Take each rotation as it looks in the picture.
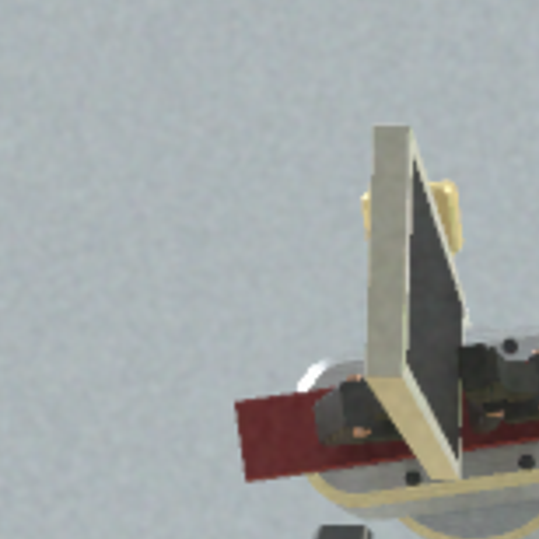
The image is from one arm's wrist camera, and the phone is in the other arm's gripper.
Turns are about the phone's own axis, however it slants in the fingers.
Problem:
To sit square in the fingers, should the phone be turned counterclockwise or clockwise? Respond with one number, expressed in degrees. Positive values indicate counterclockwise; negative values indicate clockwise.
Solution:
+10
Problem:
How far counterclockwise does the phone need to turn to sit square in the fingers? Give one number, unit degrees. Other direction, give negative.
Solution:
+10
